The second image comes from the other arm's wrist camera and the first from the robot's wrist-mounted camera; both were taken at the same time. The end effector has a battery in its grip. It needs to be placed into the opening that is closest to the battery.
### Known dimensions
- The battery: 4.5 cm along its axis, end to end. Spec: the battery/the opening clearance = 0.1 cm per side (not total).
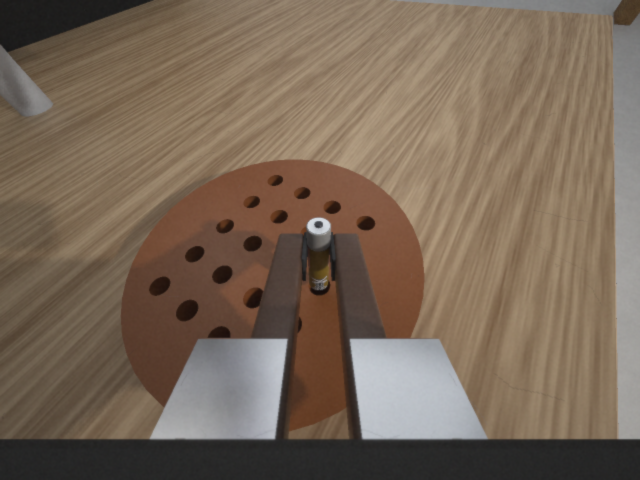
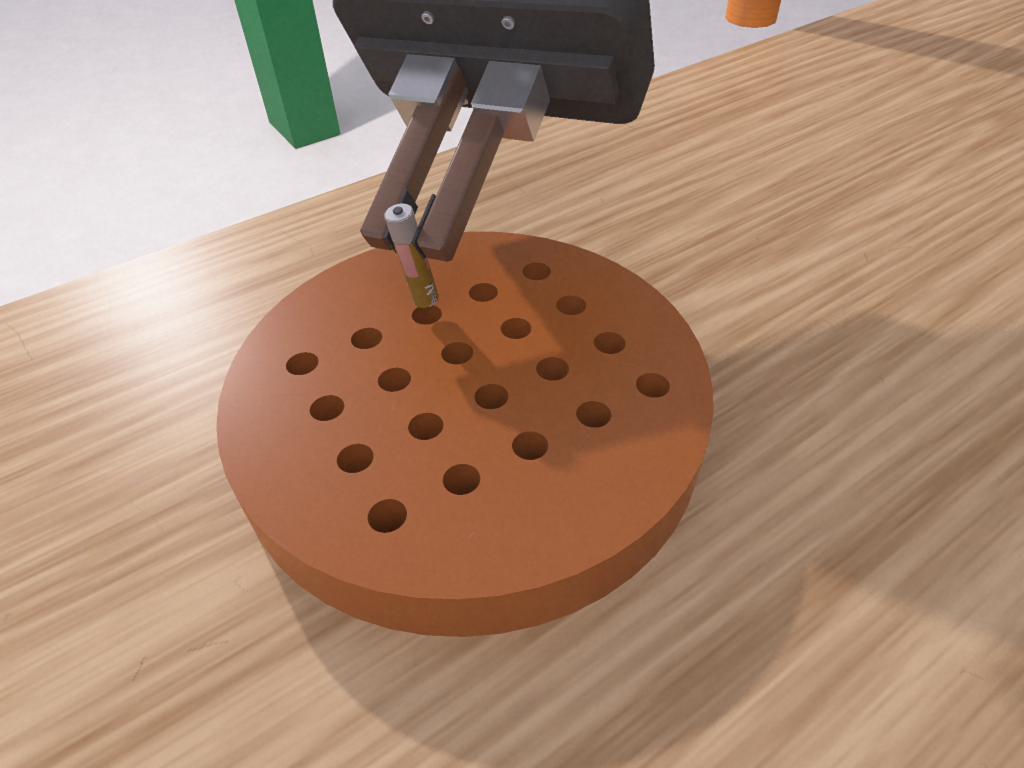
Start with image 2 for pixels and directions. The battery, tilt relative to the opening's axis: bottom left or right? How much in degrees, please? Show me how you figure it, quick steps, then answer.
Bottom at (426, 299)
30 mm back along its center line: (408, 242)
If it were straight, that would be at (417, 237)
The difference has a component of 10.2 px left
At about 2.68 px/mm, that's 10.2 / 2.68 = 3.8 mm
Its top leans asin(3.8 / 30) = 7° that way, so its bottom points right
Answer: right, 7°

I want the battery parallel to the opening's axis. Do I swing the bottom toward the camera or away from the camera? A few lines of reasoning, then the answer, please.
Bottom at (426, 299)
30 mm back along its center line: (408, 242)
If it were straight, that would be at (417, 237)
The difference has a component of 2.8 px toward the camera
At about 1.56 px/mm, that's 2.8 / 1.56 = 1.8 mm
Its top leans asin(1.8 / 30) = 3° that way, so its bottom points away from the camera
Answer: toward

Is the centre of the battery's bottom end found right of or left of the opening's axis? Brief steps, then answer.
Bottom at (426, 299), opening at (426, 314)
Gap along the axis ≈ 7.2 mm
Pushed straight in, it lands at (428, 312)
Its miss has a component of 1.6 px right
Scale that way ≈ 2.43 px/mm
Offset = 1.6 / 2.43 = 0.7 mm
Answer: right
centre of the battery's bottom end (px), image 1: (318, 282)
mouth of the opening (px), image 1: (319, 285)
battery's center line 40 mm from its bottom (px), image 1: (318, 232)
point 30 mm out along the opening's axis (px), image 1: (315, 259)
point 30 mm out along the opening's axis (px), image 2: (418, 255)
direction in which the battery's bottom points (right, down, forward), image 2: [0.13, 0.61, 0.78]
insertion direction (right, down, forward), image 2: [0.02, 0.68, 0.73]
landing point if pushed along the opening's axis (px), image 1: (319, 287)

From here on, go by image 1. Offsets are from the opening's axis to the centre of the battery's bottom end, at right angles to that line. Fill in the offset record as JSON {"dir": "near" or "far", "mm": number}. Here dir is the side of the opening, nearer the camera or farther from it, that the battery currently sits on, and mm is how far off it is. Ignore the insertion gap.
{"dir": "near", "mm": 1.3}

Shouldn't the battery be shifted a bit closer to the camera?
No
